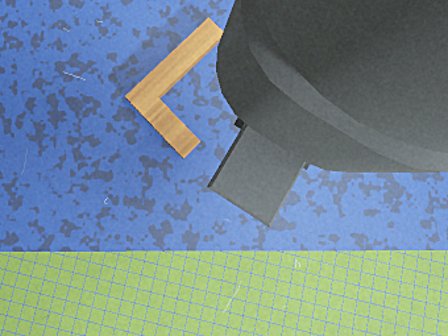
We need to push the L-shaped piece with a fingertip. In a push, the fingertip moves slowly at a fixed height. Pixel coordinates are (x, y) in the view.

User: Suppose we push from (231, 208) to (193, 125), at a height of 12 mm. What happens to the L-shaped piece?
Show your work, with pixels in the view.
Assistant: In the view, it goes mostly up.
The center of mass is at (173, 87).
The push's line passes through the center of mass.
Pushing up, through the center of mass, slides it with almost no turn.
Answer: It slides along with almost no turn.
